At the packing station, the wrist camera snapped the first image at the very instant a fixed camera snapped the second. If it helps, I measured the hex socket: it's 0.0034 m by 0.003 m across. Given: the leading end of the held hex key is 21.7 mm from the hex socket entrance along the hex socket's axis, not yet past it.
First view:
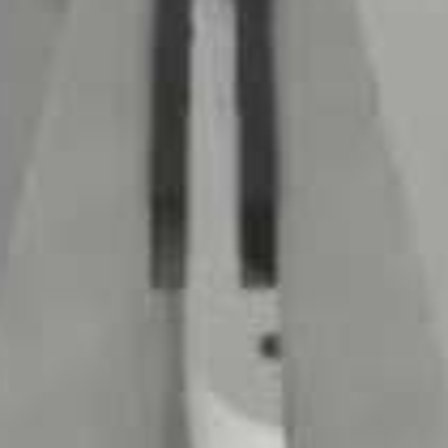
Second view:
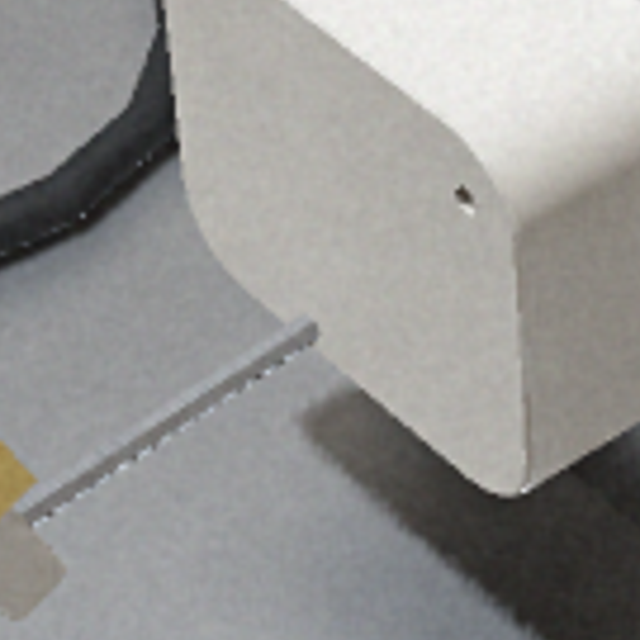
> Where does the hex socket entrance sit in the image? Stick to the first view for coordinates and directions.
(273, 344)

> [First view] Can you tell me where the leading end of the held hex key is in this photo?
(237, 229)

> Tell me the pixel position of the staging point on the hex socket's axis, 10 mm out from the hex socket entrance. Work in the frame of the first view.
(276, 299)

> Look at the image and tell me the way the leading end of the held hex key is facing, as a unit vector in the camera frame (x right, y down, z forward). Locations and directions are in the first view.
[0.05, 0.56, 0.83]

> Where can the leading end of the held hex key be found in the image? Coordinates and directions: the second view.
(311, 326)

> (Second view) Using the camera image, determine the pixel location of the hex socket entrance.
(464, 199)

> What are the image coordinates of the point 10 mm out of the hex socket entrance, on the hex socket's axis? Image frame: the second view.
(384, 245)

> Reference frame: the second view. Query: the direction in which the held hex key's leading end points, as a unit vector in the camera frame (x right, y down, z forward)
[0.75, -0.45, 0.49]

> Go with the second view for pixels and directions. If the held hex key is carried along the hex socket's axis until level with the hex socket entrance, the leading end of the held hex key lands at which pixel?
(487, 225)

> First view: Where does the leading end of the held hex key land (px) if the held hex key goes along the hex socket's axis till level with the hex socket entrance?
(235, 332)

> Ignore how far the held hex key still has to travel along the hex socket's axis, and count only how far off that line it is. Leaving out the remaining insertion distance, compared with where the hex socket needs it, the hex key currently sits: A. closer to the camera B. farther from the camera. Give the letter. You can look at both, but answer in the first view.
B

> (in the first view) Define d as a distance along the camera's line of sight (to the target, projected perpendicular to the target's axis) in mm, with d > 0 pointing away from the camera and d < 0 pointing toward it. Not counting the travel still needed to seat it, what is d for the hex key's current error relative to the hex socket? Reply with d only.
0.9

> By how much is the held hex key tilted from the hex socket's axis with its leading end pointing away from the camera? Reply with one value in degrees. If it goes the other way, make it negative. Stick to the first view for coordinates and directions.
-1

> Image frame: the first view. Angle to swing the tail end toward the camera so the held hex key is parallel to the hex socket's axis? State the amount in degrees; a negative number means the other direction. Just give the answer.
1

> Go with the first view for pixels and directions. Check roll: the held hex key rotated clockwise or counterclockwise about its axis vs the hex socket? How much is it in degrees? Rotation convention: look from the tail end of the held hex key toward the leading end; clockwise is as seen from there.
Unclear from this view: somewhere between 14° clockwise and 18° counterclockwise. A closer look or another angle would help.

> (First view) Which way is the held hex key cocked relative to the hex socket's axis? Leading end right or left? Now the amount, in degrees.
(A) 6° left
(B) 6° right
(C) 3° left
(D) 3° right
D

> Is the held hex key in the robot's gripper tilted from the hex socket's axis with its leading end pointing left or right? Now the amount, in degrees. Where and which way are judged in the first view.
3° right

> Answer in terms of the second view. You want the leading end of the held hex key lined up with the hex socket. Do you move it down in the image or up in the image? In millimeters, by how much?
3.3 mm up

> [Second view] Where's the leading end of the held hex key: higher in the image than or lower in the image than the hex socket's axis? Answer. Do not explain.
lower
